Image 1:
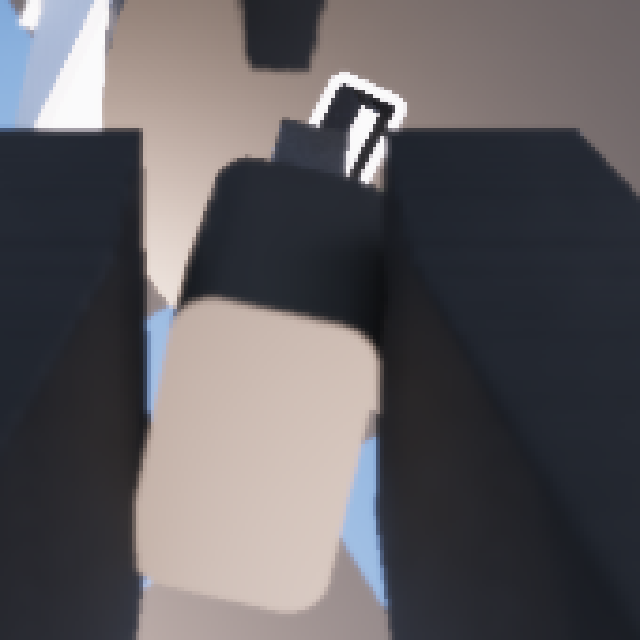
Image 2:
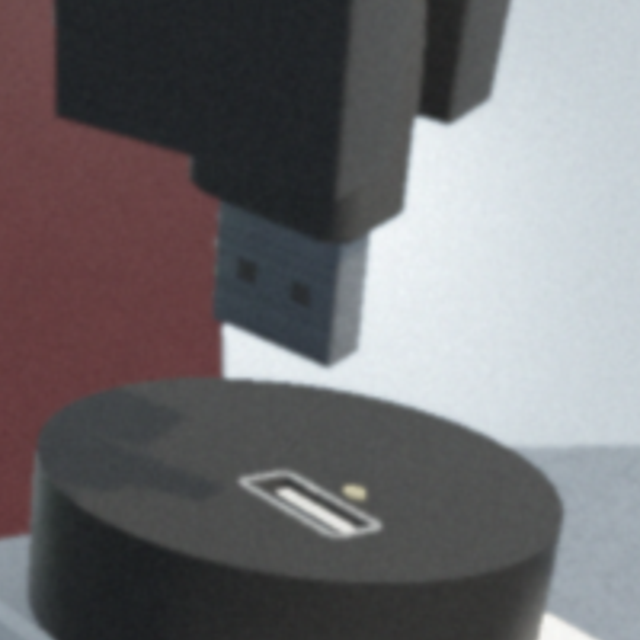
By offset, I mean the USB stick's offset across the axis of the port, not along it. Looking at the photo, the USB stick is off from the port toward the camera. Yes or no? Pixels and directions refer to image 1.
Yes
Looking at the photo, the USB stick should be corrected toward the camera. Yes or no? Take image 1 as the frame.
No
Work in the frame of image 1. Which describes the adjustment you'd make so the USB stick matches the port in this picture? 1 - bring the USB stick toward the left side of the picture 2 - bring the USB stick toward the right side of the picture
2
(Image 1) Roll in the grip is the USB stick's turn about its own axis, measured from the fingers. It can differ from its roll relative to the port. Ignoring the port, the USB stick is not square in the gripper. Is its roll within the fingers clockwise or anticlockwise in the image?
Clockwise
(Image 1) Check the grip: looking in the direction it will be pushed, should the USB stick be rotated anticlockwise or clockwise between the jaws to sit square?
It should be rotated anticlockwise between the jaws.
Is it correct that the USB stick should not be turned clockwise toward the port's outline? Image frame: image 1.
No
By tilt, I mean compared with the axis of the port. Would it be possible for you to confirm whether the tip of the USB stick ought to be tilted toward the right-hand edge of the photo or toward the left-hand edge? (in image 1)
It ought to be tilted toward the left-hand edge.
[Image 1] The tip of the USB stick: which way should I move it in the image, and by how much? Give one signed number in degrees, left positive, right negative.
11°
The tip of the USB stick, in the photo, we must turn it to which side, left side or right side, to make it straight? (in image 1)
left
